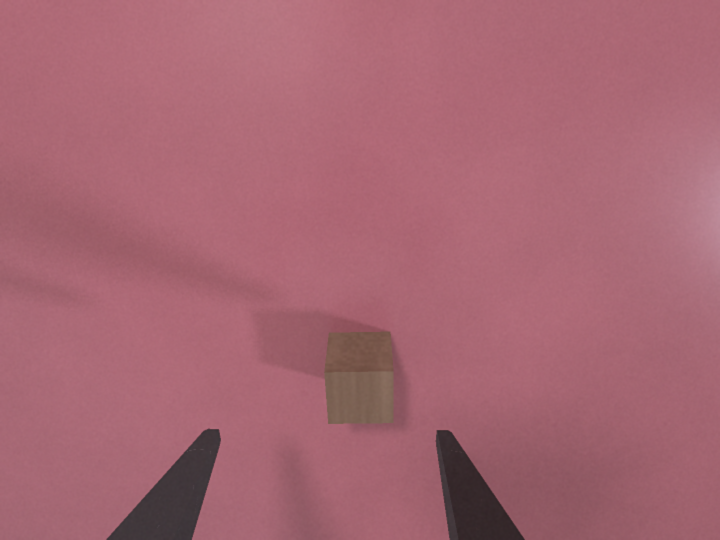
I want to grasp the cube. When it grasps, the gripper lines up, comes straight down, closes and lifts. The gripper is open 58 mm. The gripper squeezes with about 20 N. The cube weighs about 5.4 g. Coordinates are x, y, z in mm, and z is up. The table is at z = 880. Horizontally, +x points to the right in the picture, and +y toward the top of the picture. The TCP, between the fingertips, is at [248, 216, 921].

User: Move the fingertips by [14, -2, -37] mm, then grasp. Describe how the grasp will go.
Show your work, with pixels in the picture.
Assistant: Open fingertips: [289, 355] and [462, 356]
Their height above the table: 5 mm
Way in: clear.
The fingers overlap it by 16 mm from their tips.
Width at the pads: 20 mm
Once gripped, the pads press on it head-on.
Weight: about 5.4 g
Center of mass: [360, 376], 4 mm horizontally from the middle of where it's gripped
The pads can hold that.
Answer: It's held firmly, and lifts cleanly.

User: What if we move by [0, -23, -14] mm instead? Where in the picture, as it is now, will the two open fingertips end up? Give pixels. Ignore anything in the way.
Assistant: [239, 453] and [423, 454]
